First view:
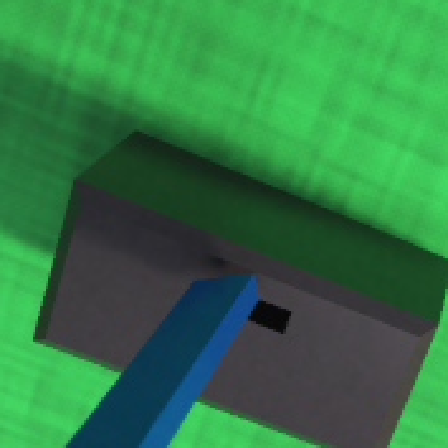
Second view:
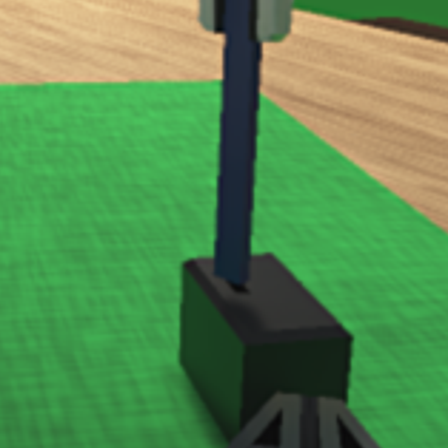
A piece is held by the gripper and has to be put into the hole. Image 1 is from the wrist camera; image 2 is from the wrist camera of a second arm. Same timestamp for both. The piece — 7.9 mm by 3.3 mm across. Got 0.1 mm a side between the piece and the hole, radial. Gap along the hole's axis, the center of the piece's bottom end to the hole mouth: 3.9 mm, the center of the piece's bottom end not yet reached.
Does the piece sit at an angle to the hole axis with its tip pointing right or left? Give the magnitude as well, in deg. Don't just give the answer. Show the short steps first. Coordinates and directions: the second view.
Tip at (231, 278)
50 mm back along its center line: (242, 56)
If it were straight, that would be at (241, 55)
The difference has a component of 0.6 px right
At about 4.82 px/mm, that's 0.6 / 4.82 = 0.1 mm
Its rear end leans asin(0.1 / 50) = 0° that way
Answer: 0 degrees
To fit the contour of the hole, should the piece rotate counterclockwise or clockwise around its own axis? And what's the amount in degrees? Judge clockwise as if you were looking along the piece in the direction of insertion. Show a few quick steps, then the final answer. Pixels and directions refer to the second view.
Across its tip, its midline runs from (218, 274) to (244, 283)
Matched to the hole, that would run from (225, 272) to (236, 285)
So it's rolled about 31° counterclockwise
Answer: 31 degrees clockwise
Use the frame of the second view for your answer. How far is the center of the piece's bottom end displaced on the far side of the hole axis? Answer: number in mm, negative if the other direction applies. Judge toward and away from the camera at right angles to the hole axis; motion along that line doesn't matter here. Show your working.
The second view: tip at (231, 278), hole at (238, 287)
The first view: tip at (227, 288), hole at (258, 311)
Let g be the gap along the axis, d the offset away from the second view's camera, and s the offset to the right in the second view
s ≈ -1.7 mm
In the second view it looks 1.8 mm out along the axis: 0.93 g + 0.36 d = 1.8
In the first view it looks -4.9 mm across the axis (right is positive): 0.99 d - 0.15 s = -4.9
Solving: g = 4.0 mm, d = -5.2 mm
Answer: -5.2
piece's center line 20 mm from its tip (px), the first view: (186, 347)
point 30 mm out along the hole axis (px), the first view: (204, 406)
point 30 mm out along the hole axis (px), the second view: (244, 160)
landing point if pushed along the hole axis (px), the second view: (230, 295)
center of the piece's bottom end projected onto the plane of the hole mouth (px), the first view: (234, 278)
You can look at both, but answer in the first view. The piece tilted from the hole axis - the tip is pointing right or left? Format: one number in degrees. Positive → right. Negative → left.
0
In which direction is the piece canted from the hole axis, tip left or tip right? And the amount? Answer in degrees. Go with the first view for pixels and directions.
0 degrees
